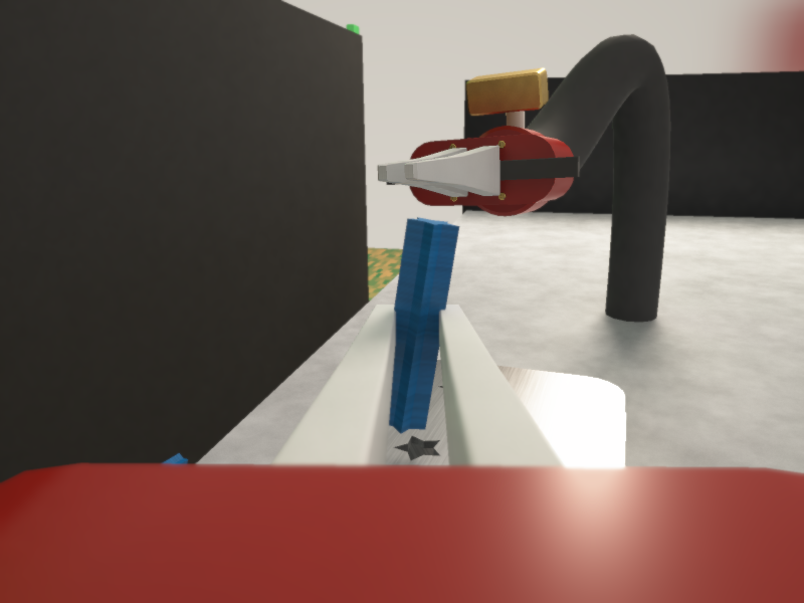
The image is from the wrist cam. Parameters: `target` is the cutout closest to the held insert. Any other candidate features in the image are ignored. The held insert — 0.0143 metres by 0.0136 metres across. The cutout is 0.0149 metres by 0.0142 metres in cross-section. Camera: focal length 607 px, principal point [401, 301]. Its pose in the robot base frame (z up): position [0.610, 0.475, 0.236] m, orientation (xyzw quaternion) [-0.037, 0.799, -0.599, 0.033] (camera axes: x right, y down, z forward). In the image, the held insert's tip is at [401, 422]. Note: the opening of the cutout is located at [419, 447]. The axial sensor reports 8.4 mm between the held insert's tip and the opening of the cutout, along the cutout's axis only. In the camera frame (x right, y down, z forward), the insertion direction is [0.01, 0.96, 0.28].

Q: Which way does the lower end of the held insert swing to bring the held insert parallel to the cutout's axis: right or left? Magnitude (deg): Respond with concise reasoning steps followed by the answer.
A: Lower end at [401, 422]
50 mm back along its center line: [427, 257]
If it were straight, that would be at [399, 257]
The difference has a component of 27.9 px right
At about 3.64 px/mm, that's 27.9 / 3.64 = 7.7 mm
Its top leans asin(7.7 / 50) = 9° that way, so its lower end points left
Answer: right, 9°
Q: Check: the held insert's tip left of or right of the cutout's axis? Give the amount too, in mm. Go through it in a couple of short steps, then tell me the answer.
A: Lower end at [401, 422], cutout at [419, 447]
Gap along the axis ≈ 8.4 mm
Pushed straight in, it lands at [401, 448]
Its miss has a component of 17.6 px left
Scale that way ≈ 3.34 px/mm
Offset = 17.6 / 3.34 = 5.3 mm
Answer: left, 5.3 mm
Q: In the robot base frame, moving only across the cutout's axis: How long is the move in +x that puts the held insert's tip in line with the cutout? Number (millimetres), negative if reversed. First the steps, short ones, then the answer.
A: Move right ≈ 5.3 mm, along [-1.00, -0.09, 0.00]
Move away from the camera ≈ 0.2 mm, along [0.09, -1.00, 0.00]
x: 5.3 × -1.0 + 0.2 × 0.09 = -5.3 mm
Answer: -5.3
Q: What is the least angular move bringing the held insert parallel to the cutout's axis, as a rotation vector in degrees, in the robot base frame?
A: [-4, 9, 0]
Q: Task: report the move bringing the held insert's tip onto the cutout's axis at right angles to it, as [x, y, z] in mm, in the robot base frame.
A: [-5.2, -0.7, 0.0]
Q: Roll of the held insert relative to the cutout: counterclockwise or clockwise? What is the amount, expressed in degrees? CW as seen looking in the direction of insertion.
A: counterclockwise, 19°
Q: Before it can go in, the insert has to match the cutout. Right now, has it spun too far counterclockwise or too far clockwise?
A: counterclockwise
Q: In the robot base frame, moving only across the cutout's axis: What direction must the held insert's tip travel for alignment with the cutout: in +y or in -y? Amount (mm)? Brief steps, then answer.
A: Move right ≈ 5.3 mm, along [-1.00, -0.09, 0.00]
Move away from the camera ≈ 0.2 mm, along [0.09, -1.00, 0.00]
y: 5.3 × -0.09 + 0.2 × -1.0 = -0.7 mm
Answer: -y, 0.7 mm
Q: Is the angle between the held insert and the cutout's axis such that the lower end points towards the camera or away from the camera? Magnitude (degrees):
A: towards, 3°
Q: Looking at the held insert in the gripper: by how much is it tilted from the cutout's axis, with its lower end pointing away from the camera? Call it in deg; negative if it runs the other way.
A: -3
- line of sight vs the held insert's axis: 66°
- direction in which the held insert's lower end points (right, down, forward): [-0.15, 0.96, 0.23]
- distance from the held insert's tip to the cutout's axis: 5.3 mm
